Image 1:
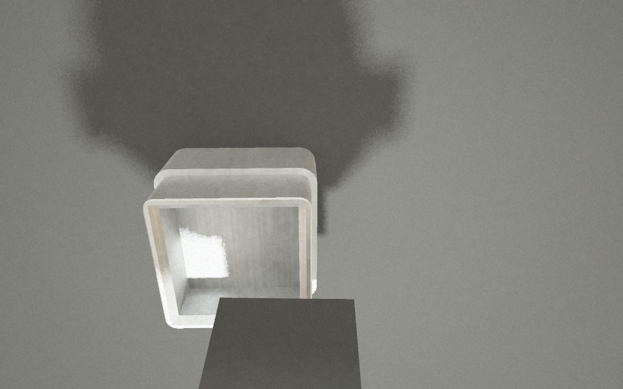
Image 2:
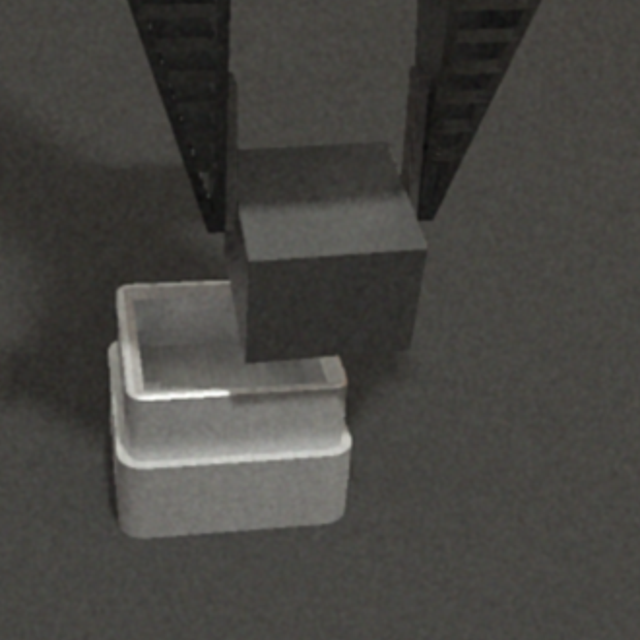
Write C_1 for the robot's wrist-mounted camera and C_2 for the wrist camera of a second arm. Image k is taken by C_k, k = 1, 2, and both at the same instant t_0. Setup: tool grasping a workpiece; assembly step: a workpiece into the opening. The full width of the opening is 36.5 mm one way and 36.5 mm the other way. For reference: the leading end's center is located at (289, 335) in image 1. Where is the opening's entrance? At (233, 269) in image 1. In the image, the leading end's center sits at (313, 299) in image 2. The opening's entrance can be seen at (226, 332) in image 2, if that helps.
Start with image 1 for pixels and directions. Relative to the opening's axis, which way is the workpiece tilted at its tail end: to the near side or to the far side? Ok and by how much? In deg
13.1 degrees to the far side

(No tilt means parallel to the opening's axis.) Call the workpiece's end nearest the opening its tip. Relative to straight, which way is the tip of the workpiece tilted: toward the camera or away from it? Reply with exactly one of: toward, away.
toward

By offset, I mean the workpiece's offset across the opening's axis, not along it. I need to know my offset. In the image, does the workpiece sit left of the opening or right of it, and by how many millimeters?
Right of it, 17.0 mm

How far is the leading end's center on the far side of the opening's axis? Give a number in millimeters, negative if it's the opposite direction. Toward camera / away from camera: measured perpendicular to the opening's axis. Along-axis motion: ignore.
8.7

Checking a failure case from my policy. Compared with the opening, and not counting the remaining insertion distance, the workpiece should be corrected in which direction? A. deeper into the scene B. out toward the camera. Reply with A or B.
B

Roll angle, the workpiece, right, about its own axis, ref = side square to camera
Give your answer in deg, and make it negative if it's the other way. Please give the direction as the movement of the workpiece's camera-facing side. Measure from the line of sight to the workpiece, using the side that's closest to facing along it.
-4.0
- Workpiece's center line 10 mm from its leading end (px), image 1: (286, 372)
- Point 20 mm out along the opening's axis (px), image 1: (220, 320)
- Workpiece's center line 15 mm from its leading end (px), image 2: (318, 242)
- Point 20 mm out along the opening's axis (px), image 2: (228, 247)
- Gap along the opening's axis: 13.7 mm
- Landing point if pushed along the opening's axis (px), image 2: (308, 357)
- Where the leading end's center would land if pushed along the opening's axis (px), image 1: (290, 299)
